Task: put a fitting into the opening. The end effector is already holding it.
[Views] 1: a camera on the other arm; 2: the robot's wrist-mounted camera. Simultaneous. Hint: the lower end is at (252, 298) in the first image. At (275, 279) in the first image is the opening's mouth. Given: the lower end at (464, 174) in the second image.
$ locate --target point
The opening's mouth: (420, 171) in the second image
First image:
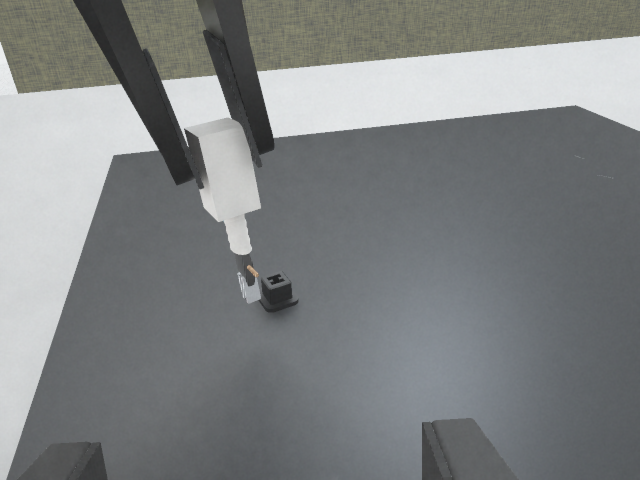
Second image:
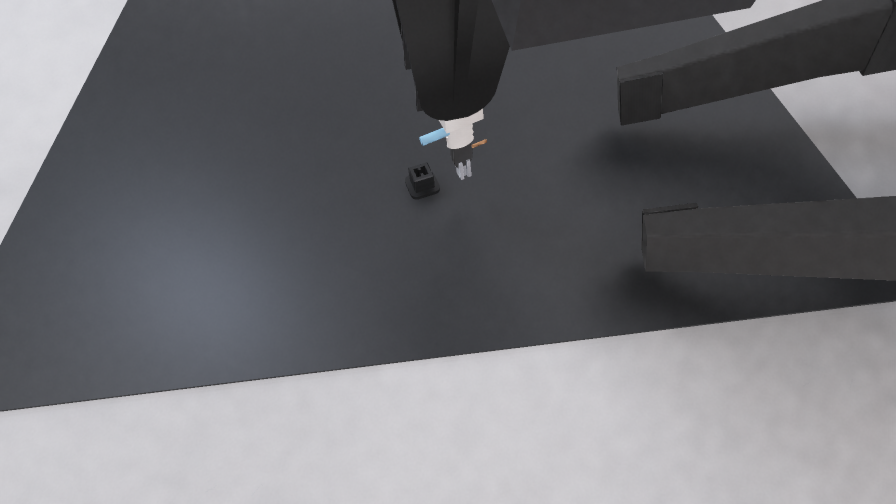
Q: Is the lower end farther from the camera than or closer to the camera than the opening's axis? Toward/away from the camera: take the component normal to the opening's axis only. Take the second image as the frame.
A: closer
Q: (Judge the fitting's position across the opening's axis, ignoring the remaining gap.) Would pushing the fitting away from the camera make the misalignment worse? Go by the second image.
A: No
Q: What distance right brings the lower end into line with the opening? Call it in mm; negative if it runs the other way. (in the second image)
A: -16
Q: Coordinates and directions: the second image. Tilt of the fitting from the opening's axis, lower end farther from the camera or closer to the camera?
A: farther
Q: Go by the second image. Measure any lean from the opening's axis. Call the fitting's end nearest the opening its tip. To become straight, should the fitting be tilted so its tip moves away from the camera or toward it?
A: It should be tilted so its tip moves toward the camera.
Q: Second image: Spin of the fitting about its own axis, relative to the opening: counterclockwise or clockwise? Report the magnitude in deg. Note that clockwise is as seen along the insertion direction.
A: counterclockwise, 3 degrees
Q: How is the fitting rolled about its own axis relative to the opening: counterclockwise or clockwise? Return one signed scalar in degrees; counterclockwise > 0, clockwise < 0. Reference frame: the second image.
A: 3
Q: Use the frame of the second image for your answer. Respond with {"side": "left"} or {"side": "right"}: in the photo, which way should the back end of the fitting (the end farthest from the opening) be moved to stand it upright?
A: {"side": "right"}
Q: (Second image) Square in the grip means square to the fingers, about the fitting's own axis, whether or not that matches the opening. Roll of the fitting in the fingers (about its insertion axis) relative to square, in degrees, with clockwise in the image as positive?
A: -10°
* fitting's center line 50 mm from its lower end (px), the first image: (215, 132)
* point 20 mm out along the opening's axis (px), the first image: (270, 226)
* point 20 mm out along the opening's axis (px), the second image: (415, 130)
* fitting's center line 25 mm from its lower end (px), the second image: (458, 124)
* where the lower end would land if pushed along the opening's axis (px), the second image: (464, 184)
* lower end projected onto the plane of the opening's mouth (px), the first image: (254, 313)
